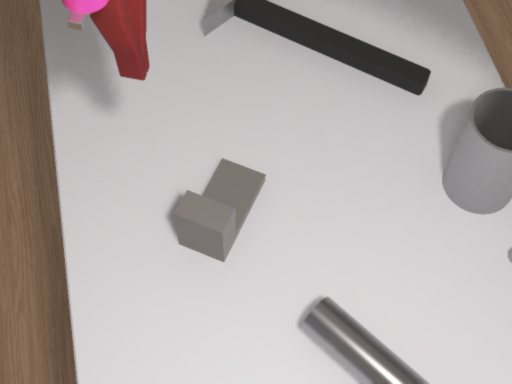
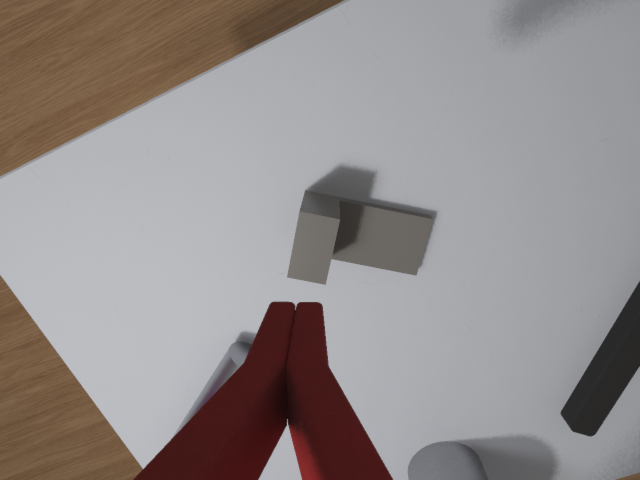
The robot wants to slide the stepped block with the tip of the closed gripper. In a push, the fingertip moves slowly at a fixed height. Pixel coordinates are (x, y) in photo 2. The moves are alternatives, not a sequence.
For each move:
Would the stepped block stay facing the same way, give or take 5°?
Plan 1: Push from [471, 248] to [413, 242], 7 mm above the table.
Yes.
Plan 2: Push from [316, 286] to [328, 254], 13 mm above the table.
Yes.
